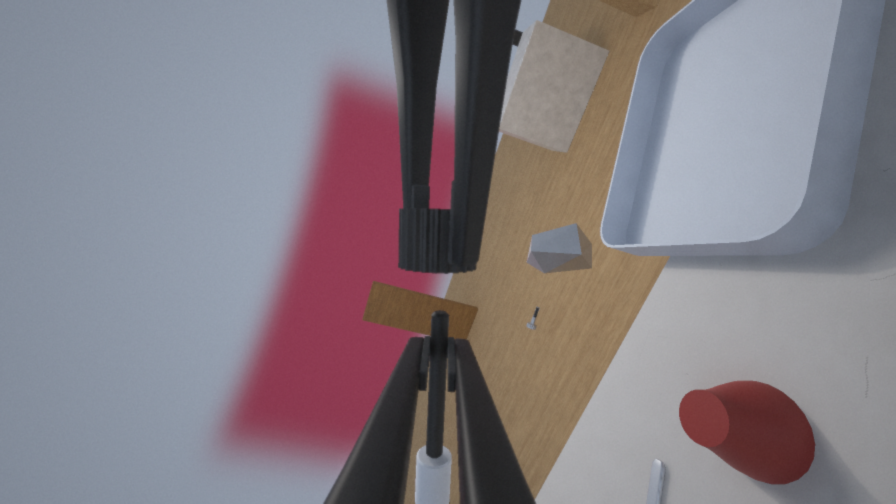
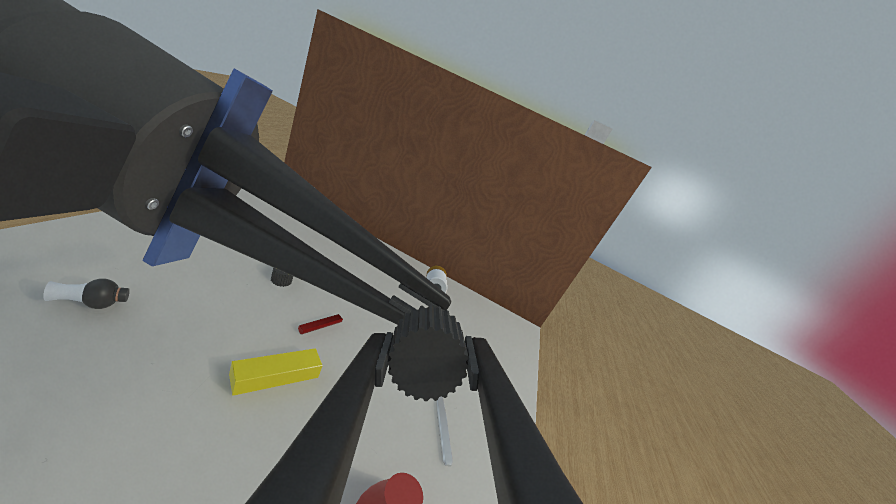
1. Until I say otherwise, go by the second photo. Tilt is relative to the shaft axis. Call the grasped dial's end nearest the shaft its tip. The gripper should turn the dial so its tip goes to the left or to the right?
So the tip goes to the right.
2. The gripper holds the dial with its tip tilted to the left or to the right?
The tip is tilted to the left.
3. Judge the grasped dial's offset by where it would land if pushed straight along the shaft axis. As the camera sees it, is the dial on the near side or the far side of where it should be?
the near side
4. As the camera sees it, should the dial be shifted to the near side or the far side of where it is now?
the far side
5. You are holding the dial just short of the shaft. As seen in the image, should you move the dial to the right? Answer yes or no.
Yes
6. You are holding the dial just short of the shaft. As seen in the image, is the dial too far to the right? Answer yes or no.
No
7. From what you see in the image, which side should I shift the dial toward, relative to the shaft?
The right
